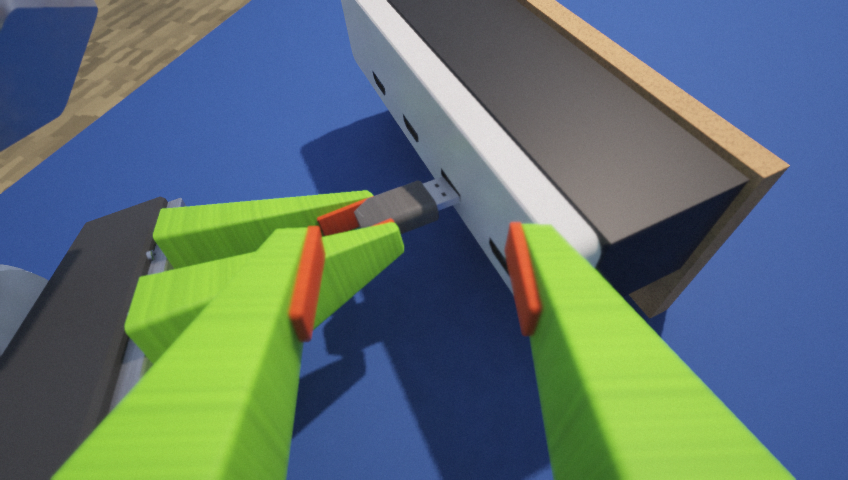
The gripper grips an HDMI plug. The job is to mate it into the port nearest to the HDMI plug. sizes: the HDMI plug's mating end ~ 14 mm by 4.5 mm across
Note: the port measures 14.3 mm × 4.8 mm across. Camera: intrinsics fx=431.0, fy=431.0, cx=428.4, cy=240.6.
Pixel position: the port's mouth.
(450, 186)
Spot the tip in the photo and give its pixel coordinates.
(451, 190)
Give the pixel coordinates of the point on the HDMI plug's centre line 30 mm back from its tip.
(373, 220)
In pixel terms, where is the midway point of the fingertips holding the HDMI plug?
(386, 217)
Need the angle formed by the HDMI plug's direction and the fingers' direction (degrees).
2°
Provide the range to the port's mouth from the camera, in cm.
15.6 cm
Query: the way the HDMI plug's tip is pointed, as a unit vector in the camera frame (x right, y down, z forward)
[0.91, -0.36, 0.20]
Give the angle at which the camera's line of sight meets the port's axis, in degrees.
73°
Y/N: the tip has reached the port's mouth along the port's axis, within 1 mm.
yes
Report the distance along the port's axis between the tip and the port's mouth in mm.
0 mm
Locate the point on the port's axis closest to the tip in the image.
(449, 186)
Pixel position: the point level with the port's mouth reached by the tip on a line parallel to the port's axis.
(452, 190)
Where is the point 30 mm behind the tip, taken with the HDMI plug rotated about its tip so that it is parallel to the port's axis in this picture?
(374, 221)
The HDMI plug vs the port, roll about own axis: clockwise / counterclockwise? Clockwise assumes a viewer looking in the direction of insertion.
counterclockwise
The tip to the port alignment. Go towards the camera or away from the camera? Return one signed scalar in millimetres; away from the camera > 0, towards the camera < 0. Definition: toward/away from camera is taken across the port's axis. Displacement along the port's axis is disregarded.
+1
